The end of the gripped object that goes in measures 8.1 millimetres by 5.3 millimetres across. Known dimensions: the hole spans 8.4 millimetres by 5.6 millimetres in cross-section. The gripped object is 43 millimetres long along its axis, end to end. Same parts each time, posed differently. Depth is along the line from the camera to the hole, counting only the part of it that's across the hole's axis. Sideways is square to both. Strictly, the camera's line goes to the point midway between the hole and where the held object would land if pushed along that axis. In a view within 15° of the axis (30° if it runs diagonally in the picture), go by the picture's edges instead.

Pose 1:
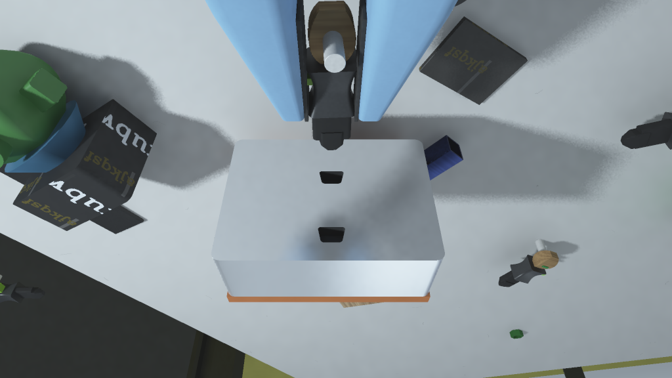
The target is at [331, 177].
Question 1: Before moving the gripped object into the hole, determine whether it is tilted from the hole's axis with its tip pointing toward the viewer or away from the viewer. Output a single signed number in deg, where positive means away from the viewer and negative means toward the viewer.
0
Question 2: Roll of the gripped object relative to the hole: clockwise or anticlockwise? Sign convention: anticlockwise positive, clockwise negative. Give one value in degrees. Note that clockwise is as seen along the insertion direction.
+3
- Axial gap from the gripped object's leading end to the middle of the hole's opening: 18.1 mm

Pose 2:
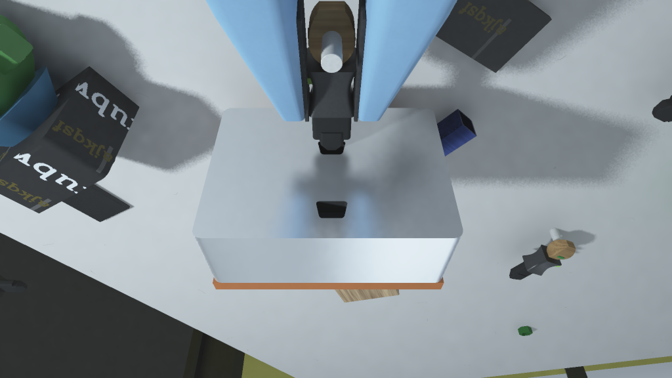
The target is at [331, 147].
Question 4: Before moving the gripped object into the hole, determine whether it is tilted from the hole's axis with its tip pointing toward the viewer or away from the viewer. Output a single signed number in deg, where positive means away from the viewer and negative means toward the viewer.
0
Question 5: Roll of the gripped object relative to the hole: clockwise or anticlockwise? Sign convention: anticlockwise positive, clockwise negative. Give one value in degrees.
0
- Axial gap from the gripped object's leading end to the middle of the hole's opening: 0.2 mm

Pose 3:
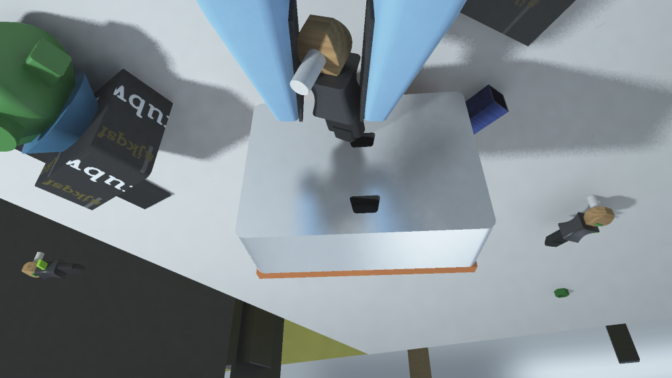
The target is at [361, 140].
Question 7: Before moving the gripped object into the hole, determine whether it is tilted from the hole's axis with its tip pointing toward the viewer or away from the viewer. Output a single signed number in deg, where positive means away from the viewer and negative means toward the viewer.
+6
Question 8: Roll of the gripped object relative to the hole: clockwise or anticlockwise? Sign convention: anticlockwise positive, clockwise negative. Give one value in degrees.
-25
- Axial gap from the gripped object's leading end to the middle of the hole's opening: 1.1 mm

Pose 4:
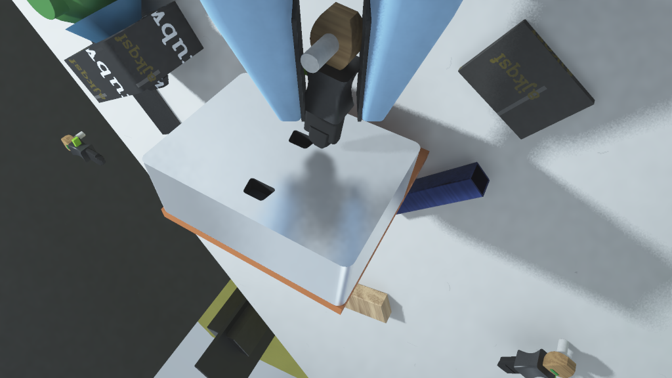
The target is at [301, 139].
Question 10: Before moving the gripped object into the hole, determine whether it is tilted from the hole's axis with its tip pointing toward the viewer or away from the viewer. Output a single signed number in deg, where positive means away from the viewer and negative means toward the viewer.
+3
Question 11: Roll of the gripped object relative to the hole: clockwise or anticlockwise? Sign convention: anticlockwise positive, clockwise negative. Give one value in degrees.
0
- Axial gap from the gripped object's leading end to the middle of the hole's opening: 2.0 mm

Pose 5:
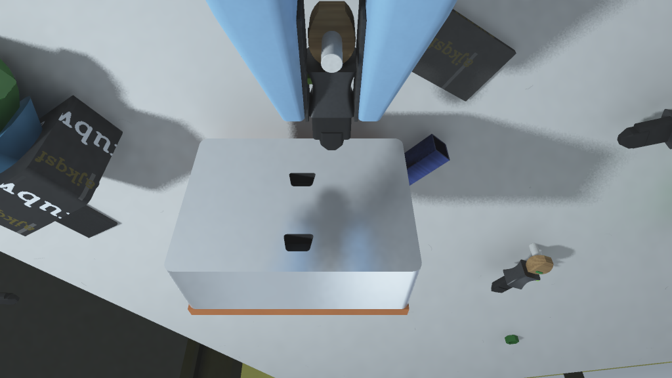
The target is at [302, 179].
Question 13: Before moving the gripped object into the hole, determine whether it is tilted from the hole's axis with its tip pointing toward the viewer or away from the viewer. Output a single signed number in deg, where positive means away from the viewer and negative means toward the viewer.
0
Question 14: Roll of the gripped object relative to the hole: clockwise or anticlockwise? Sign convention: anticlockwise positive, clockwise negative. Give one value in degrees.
0
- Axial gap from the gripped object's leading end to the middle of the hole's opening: 10.2 mm

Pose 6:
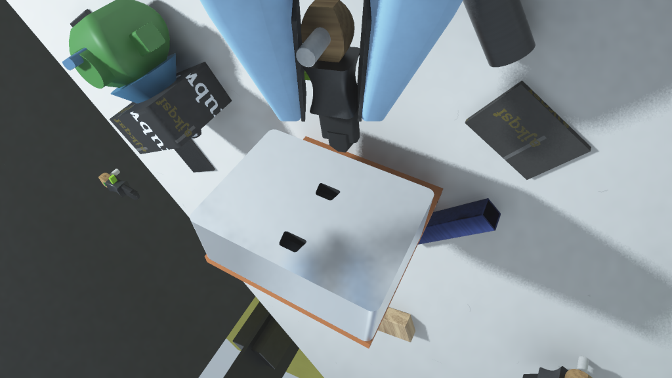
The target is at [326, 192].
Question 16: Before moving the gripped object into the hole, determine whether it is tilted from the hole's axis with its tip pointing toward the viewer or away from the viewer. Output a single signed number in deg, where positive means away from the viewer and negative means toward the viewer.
-4
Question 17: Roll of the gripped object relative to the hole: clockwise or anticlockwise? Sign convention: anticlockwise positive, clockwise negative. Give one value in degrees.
+7
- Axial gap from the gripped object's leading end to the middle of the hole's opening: 23.8 mm

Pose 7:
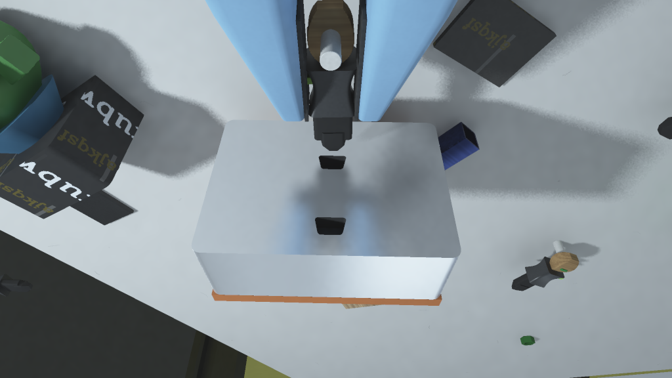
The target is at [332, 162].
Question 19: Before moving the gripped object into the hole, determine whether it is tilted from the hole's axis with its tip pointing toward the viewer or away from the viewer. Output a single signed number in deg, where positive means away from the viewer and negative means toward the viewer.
-1
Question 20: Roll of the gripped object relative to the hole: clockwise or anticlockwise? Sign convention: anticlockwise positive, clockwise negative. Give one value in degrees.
+1
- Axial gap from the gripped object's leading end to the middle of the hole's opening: 3.2 mm

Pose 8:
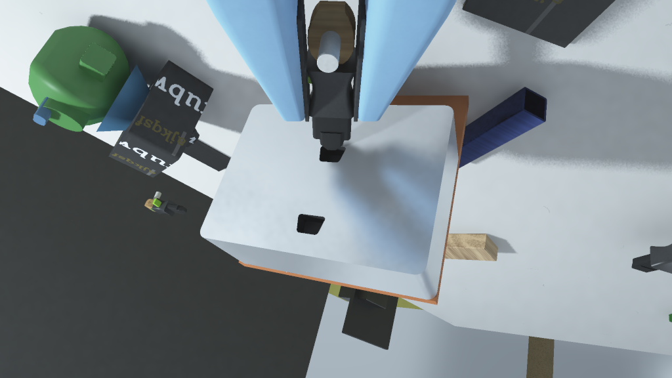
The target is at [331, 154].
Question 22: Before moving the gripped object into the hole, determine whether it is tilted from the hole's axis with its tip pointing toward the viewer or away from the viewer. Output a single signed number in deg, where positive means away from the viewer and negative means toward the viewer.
-2
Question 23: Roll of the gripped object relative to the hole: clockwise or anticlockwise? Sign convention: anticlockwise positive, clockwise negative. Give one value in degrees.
+13
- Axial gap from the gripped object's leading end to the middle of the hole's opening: 0.9 mm
